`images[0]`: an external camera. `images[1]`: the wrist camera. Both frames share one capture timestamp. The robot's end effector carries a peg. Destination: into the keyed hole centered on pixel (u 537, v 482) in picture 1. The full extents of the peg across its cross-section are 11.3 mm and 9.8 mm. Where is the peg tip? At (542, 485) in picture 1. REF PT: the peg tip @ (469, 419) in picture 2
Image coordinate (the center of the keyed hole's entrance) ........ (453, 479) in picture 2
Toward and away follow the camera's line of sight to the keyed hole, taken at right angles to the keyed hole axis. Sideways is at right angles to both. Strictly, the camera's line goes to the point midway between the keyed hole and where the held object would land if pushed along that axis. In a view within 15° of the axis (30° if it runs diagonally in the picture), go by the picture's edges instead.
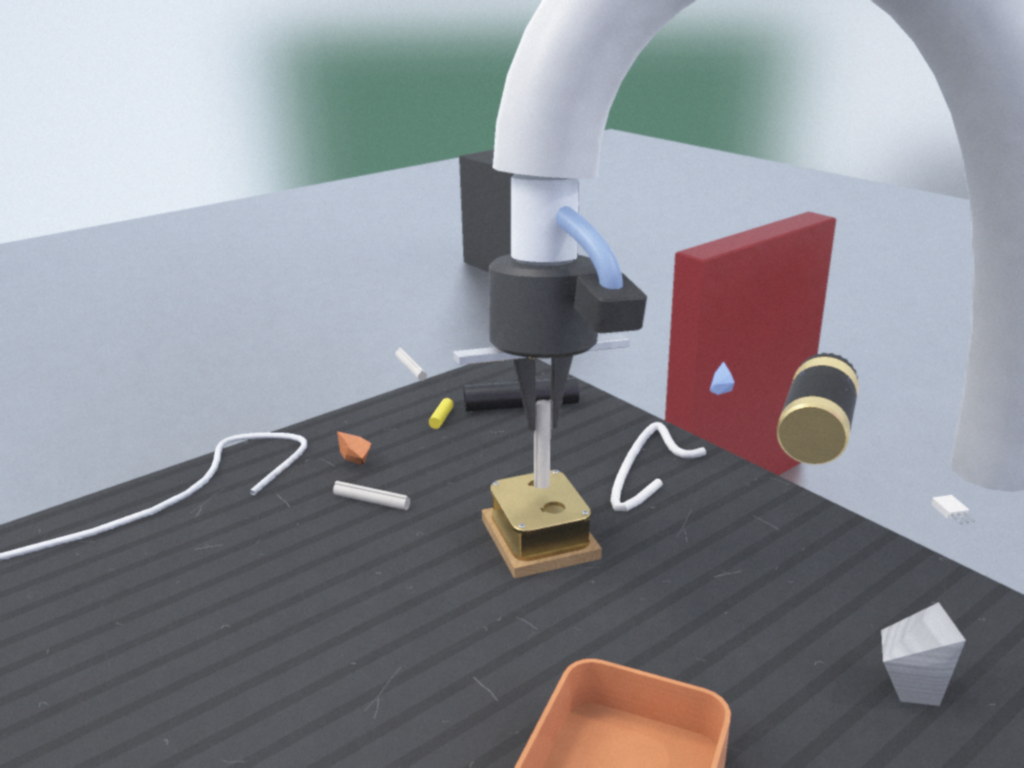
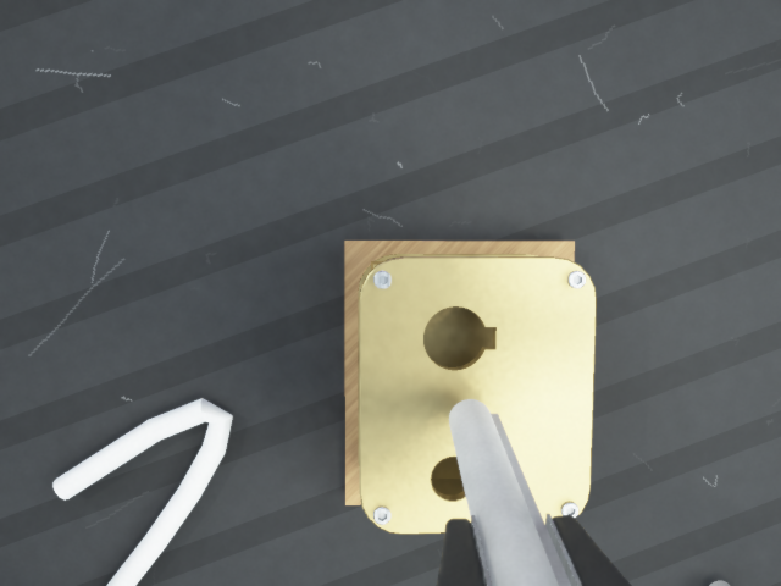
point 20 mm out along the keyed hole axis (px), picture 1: (537, 459)
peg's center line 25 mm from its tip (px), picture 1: (543, 453)
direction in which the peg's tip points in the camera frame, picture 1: [0.00, 0.95, 0.31]
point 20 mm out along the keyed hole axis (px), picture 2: (469, 515)
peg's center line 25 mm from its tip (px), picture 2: (486, 473)
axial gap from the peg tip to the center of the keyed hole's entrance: 8.3 mm
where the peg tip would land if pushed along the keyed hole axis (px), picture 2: (463, 409)
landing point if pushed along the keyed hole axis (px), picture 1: (542, 495)
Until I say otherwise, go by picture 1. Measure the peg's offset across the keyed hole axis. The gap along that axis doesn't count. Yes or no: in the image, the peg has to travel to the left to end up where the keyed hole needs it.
Yes
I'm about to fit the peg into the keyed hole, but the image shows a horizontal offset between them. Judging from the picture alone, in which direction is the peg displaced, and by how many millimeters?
Right, 4.0 mm.
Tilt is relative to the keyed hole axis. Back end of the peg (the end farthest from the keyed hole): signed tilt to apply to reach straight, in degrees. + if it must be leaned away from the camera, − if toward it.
-8°
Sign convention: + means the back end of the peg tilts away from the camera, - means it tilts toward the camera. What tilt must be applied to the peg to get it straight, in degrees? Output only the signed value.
-8
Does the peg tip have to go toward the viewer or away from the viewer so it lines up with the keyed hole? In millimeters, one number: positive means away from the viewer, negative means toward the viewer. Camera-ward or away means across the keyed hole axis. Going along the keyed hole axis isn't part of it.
+17.2
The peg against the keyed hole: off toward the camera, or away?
toward the camera
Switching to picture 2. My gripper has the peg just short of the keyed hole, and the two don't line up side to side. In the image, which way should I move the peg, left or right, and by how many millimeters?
Left, 10.1 mm
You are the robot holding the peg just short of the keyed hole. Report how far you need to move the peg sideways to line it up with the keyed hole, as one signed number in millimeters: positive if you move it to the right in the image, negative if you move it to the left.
-10.1 mm
